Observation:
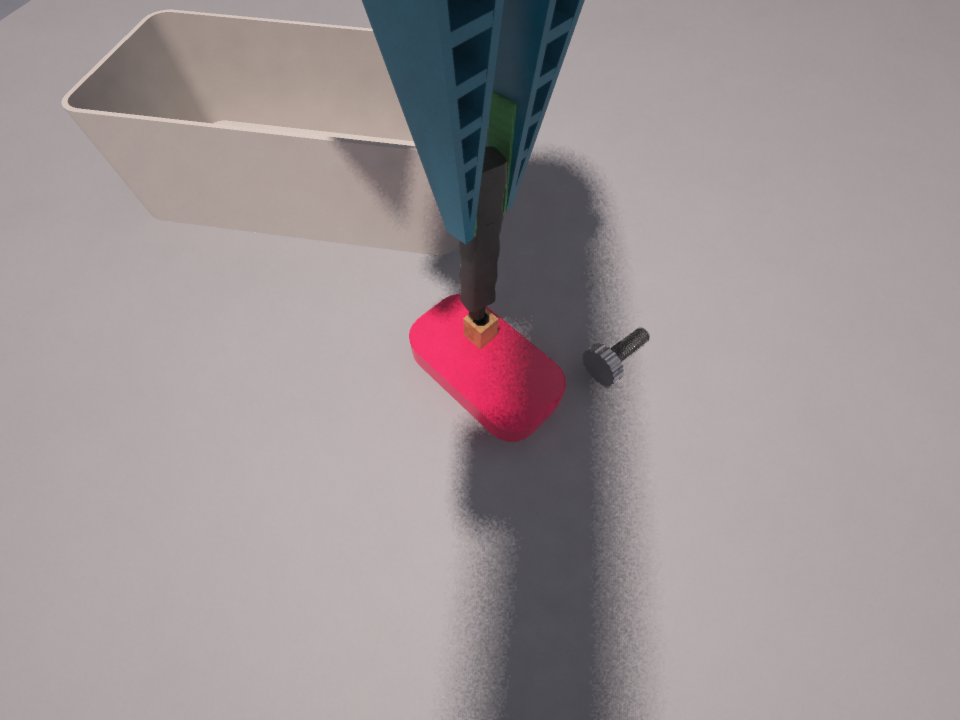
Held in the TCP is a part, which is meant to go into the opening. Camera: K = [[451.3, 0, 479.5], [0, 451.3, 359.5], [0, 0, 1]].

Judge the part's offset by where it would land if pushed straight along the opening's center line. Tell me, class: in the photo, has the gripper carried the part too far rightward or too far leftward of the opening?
It has carried it too far leftward.
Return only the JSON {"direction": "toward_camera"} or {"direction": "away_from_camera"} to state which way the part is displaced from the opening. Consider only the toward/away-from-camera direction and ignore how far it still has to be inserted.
{"direction": "away_from_camera"}
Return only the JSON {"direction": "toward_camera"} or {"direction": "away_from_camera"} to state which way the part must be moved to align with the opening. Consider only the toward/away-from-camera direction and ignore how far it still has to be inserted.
{"direction": "toward_camera"}
